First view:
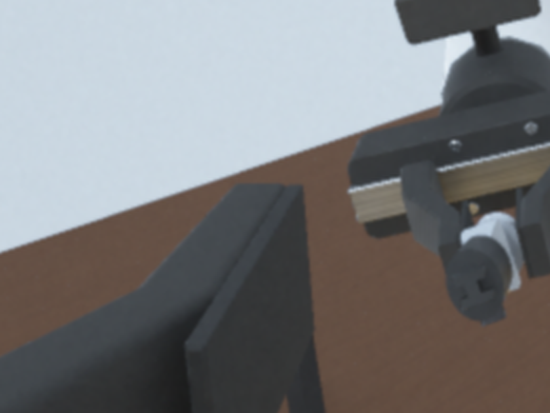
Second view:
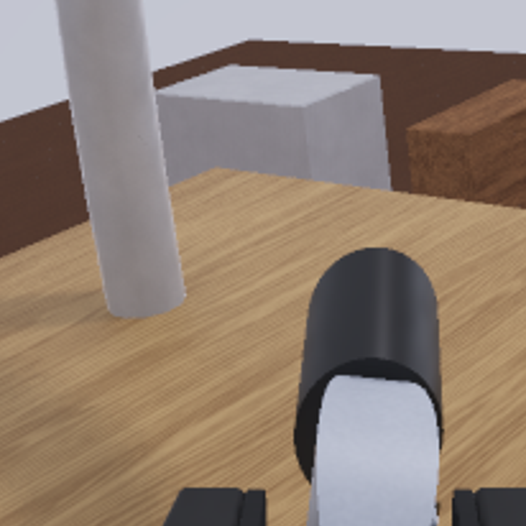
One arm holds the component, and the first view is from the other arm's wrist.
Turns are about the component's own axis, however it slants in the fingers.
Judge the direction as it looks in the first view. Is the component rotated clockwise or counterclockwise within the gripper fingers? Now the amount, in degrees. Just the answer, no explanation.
counterclockwise, 6 degrees
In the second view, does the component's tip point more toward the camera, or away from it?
away
